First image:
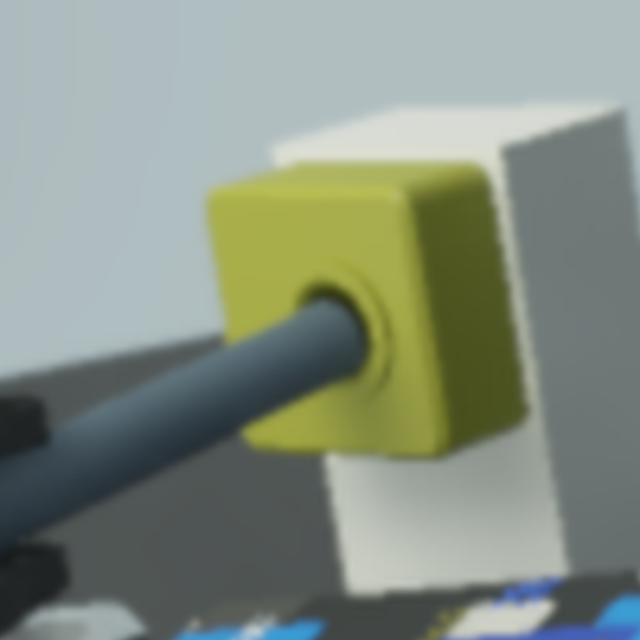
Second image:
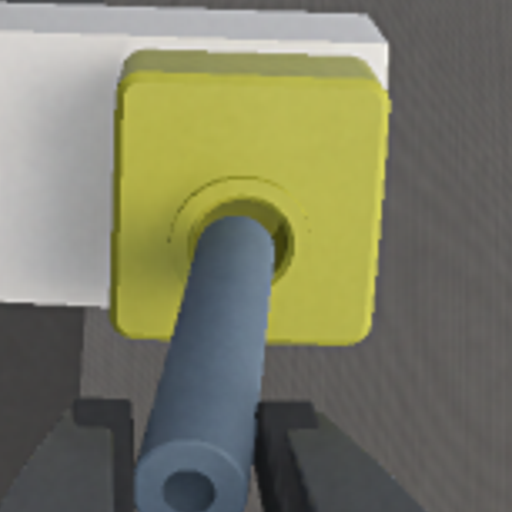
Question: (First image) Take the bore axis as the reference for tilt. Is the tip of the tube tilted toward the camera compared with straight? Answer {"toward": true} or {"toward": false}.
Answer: {"toward": true}
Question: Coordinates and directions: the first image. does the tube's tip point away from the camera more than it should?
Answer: no
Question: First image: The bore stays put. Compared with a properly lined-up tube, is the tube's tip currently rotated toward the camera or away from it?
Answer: The tip is rotated 2° toward the camera.
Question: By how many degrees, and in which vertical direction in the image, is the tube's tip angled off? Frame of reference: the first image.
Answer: 5° up
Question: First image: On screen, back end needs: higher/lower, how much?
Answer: Higher, 5°
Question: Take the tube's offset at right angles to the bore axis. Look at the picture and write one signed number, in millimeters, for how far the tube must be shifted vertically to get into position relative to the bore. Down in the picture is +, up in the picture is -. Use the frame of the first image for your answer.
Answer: -1.1 mm
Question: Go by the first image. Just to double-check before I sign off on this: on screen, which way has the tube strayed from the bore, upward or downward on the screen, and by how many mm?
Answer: Downward, 1.1 mm
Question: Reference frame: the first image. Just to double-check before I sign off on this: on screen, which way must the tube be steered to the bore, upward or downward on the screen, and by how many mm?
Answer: Upward, 1.1 mm
